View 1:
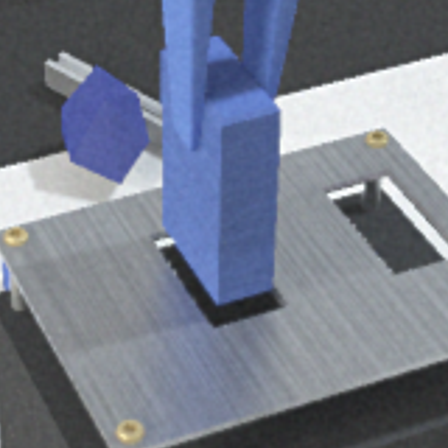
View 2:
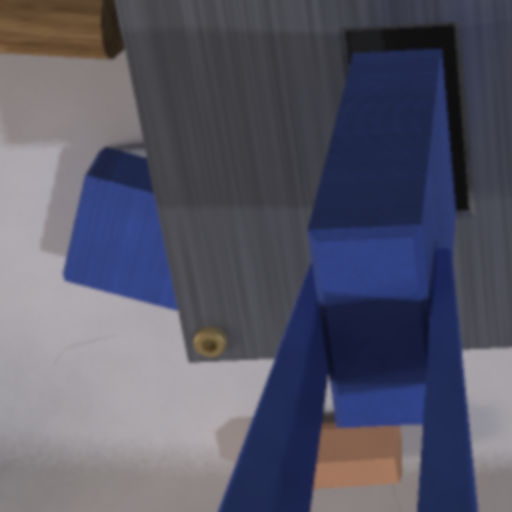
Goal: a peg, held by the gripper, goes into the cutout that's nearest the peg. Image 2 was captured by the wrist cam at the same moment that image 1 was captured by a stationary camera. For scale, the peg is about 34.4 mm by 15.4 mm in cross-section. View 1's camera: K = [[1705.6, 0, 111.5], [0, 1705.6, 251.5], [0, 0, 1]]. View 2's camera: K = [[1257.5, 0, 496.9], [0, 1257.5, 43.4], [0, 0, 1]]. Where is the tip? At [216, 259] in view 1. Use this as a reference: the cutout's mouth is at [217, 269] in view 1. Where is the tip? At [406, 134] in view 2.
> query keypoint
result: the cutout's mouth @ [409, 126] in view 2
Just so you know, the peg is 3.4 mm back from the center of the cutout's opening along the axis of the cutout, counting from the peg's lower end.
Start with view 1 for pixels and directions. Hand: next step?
It's lined up and straight, so push it straight in.
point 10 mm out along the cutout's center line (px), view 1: [217, 239]
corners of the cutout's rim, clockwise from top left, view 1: [153, 236], [219, 218], [284, 304], [214, 325]
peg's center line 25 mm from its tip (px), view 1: [218, 183]
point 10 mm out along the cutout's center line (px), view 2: [405, 153]
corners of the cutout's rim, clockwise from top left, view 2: [344, 32], [454, 26], [469, 213], [366, 218]
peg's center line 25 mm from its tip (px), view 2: [395, 210]
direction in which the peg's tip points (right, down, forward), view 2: [0.01, -0.43, 0.90]
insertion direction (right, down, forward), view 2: [0.00, -0.42, 0.91]
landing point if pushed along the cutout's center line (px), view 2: [407, 125]
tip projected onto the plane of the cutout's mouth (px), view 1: [216, 269]
